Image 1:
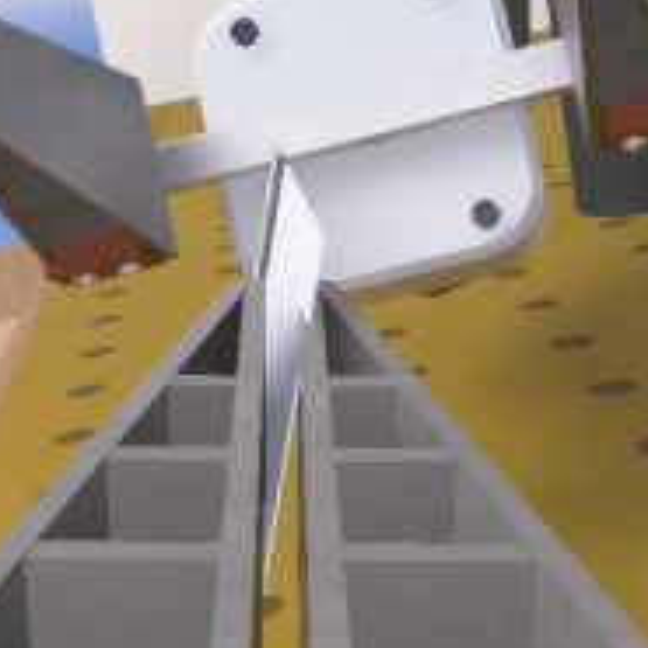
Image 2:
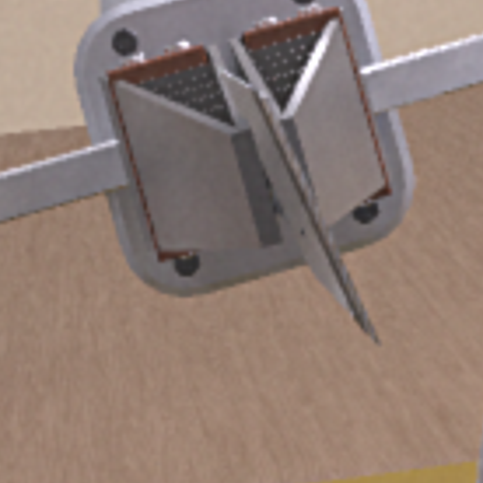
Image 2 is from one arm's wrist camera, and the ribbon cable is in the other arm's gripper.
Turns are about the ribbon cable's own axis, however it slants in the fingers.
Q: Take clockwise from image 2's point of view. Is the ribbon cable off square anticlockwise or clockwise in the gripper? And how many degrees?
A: 9 degrees anticlockwise
